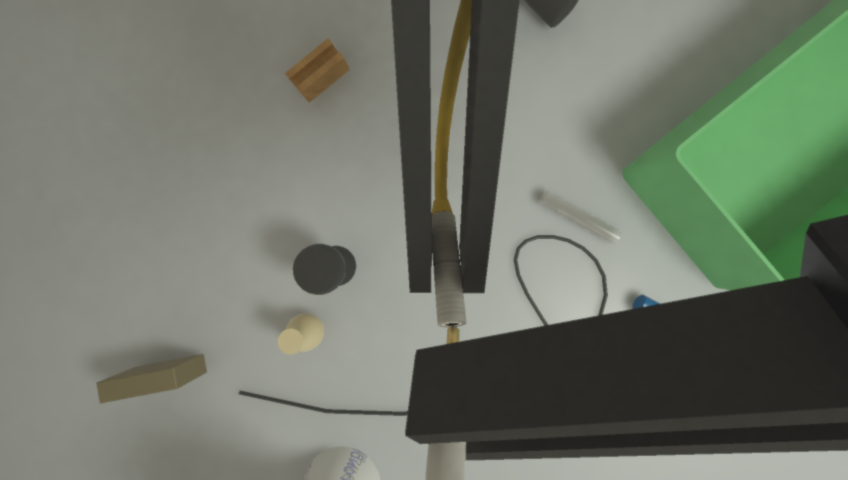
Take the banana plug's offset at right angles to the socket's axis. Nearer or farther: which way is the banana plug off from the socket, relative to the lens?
Farther
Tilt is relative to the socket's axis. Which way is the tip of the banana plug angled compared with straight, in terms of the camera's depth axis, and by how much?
Away from the camera, 18°
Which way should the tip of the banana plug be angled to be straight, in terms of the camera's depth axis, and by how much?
Toward the camera, 18°
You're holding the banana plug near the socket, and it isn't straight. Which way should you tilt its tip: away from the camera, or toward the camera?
toward
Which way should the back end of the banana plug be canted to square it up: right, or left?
It should be canted right.
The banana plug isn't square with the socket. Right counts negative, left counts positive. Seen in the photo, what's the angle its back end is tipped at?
8°
